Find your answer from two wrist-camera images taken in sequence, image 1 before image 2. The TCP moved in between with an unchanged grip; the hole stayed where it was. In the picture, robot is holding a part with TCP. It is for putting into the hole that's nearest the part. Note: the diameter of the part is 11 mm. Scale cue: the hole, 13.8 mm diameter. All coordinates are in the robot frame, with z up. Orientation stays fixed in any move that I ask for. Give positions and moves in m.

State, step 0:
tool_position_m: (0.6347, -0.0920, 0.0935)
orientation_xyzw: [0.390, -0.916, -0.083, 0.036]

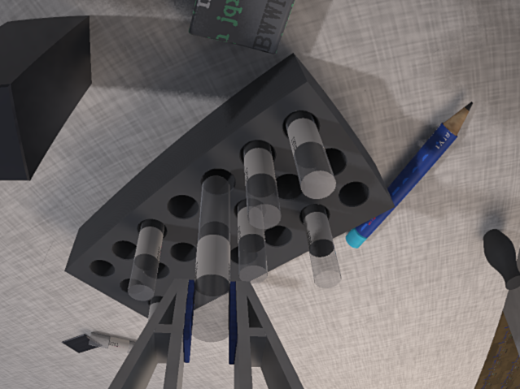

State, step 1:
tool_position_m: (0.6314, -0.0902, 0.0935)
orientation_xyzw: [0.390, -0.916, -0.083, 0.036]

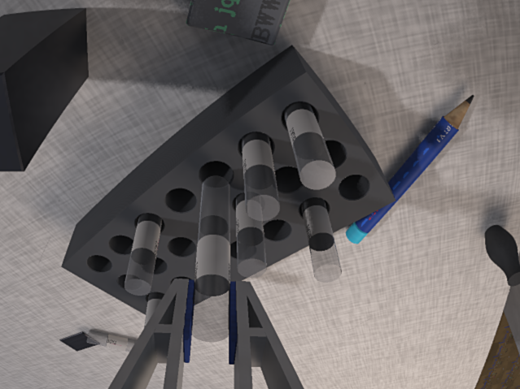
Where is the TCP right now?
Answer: (0.6314, -0.0902, 0.0935)
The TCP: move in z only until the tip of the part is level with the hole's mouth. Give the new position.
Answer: (0.6314, -0.0902, 0.0862)
